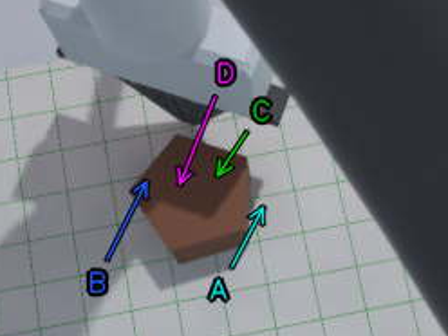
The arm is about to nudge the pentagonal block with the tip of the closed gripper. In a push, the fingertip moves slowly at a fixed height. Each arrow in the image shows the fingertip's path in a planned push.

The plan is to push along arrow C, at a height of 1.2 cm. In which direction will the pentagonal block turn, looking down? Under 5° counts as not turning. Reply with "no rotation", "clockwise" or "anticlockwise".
no rotation
